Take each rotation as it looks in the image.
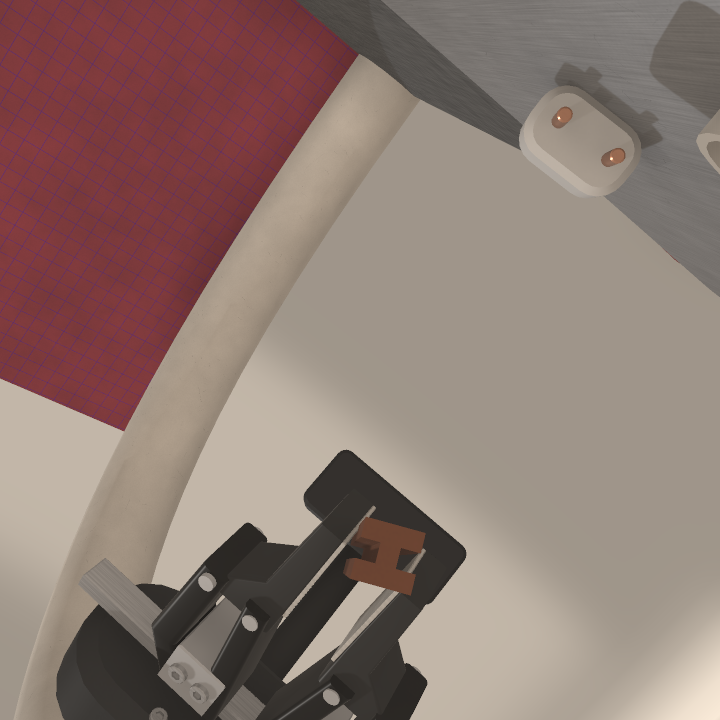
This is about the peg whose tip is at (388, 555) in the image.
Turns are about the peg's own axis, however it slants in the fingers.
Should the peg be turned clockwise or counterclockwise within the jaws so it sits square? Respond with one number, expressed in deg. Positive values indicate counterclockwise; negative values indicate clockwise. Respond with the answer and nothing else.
-25

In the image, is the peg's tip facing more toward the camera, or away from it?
toward
